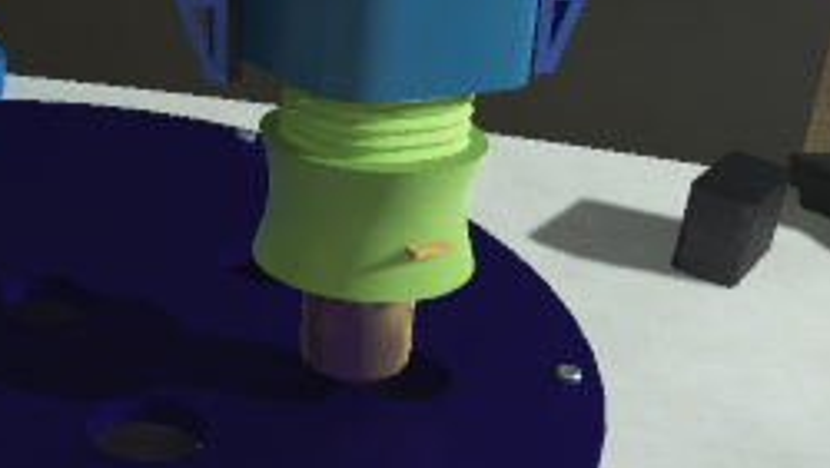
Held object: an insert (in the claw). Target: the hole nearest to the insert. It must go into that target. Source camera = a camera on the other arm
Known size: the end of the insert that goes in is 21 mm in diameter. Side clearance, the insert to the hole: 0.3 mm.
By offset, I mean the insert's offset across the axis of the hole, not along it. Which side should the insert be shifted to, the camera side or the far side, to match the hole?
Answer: The far side, 7 mm.

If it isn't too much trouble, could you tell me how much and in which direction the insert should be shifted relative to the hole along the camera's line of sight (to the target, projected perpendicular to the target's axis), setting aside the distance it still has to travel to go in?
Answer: 7 mm away from the camera
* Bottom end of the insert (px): (353, 355)
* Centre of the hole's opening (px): (398, 372)
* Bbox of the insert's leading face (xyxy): [302, 331, 405, 380]
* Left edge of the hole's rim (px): (344, 363)
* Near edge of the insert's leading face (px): (348, 379)
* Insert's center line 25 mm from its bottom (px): (364, 235)
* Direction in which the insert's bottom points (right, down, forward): [-0.08, 0.89, 0.44]
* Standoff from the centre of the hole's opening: 6 mm
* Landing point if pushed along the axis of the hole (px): (349, 381)
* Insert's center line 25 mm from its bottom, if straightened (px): (371, 237)
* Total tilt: 3°
